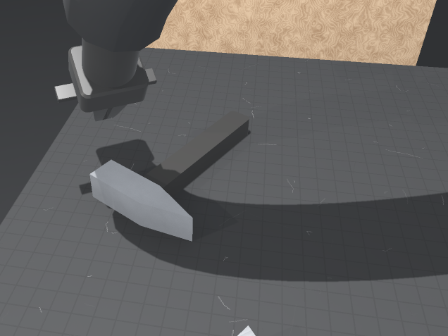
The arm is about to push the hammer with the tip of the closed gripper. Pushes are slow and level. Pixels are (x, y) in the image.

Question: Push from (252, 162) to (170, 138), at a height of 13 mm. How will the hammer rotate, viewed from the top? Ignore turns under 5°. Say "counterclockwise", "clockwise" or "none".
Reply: counterclockwise
